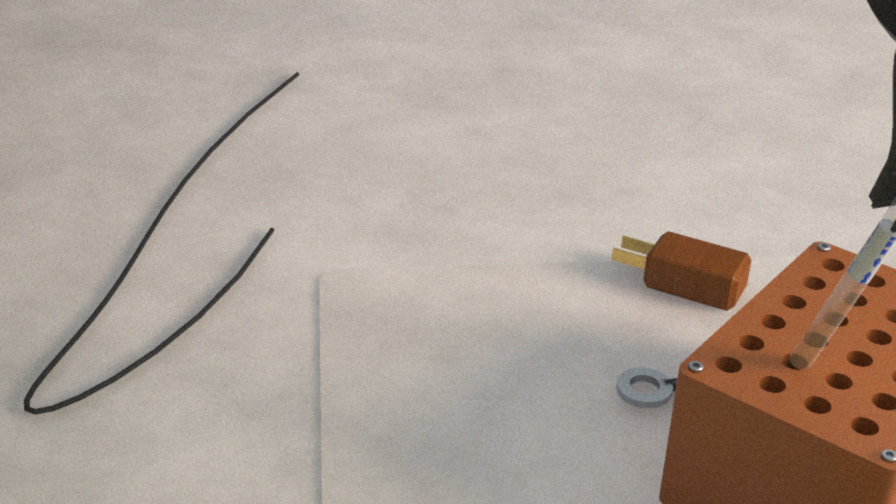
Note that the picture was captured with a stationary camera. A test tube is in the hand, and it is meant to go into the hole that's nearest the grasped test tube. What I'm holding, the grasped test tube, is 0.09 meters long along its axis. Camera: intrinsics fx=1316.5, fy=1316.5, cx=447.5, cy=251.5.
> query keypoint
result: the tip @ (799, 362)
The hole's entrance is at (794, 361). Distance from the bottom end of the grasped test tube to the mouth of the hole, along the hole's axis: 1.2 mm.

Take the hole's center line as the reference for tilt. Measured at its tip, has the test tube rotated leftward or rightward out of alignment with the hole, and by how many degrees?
Leftward, 16.8°

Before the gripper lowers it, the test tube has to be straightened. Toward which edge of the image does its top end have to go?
Left

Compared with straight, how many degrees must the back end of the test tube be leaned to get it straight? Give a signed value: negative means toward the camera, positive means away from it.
+3.4°

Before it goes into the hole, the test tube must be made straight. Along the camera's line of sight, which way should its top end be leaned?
Away from the camera

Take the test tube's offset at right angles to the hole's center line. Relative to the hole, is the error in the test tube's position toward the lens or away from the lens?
Toward the lens

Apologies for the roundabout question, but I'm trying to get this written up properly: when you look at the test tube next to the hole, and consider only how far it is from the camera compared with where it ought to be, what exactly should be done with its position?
Move it farther from the camera

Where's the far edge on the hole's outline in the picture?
(796, 354)

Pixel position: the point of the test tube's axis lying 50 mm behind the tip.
(865, 264)

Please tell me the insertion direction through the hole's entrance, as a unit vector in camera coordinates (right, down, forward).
[-0.03, 0.84, 0.54]

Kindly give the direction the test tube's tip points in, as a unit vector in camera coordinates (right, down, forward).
[-0.28, 0.72, 0.64]

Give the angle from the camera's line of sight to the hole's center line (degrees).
54.3 degrees

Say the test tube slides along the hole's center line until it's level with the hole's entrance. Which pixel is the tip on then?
(798, 365)

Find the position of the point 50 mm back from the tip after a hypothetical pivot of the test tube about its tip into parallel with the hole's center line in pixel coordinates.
(824, 245)
